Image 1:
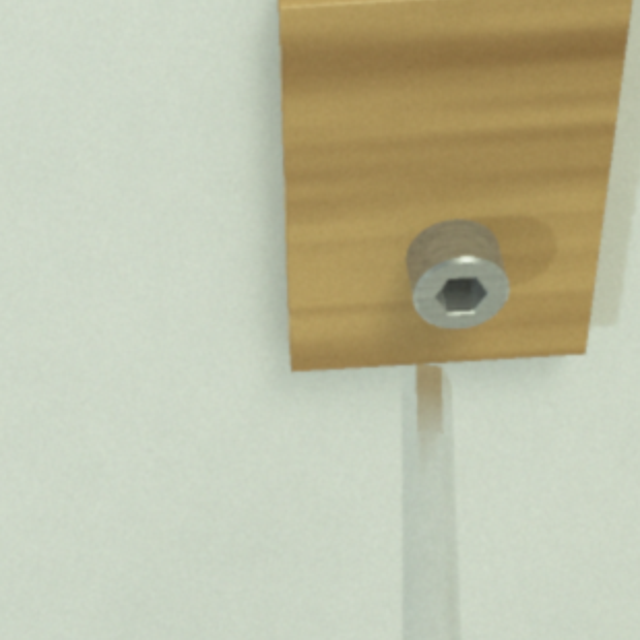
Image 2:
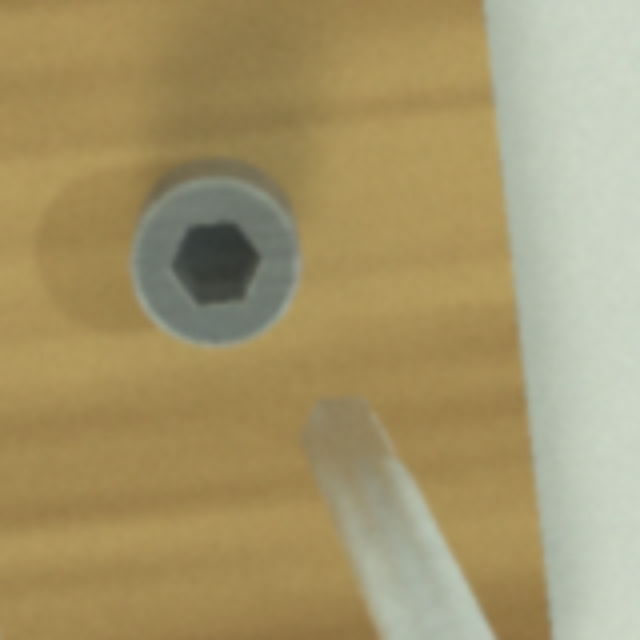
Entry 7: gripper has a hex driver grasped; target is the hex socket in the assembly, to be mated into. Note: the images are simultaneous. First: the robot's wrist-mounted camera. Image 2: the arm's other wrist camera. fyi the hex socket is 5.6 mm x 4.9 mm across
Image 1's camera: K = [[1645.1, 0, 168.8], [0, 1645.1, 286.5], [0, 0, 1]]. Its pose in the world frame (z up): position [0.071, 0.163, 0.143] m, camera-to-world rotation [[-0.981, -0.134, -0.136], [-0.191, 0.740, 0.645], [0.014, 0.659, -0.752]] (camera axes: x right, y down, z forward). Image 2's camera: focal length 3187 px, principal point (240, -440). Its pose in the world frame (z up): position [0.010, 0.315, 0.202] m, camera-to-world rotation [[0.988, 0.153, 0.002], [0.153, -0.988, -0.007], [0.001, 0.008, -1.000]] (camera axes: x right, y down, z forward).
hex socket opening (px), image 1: (461, 296)
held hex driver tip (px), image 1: (426, 379)
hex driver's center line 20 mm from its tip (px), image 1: (429, 527)
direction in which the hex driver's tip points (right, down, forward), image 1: [0.11, -0.60, 0.80]
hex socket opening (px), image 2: (215, 264)
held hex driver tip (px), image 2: (340, 432)
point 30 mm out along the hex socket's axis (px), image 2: (212, 399)
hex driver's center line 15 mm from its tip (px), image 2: (389, 537)
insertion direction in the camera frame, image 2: [0.00, -0.01, 1.00]
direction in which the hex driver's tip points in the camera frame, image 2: [-0.13, -0.08, 0.99]
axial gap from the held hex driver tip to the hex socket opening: 18.0 mm
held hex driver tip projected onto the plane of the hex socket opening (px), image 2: (330, 347)
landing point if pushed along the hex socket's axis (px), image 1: (403, 259)
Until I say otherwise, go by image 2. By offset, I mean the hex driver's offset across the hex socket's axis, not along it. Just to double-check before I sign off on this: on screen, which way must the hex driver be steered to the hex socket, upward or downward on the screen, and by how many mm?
Upward, 5.0 mm
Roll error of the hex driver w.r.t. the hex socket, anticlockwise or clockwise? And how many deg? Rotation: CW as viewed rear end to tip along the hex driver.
clockwise, 4 deg
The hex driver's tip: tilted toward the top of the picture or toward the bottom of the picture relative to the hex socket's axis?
up
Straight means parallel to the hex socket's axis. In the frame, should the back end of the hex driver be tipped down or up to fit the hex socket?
up
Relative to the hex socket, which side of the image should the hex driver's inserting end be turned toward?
Right
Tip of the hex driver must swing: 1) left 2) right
2
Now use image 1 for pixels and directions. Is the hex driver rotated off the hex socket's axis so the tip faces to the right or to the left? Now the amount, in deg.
right, 6 deg
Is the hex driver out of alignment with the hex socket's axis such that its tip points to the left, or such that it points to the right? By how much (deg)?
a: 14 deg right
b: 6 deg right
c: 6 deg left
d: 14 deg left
b
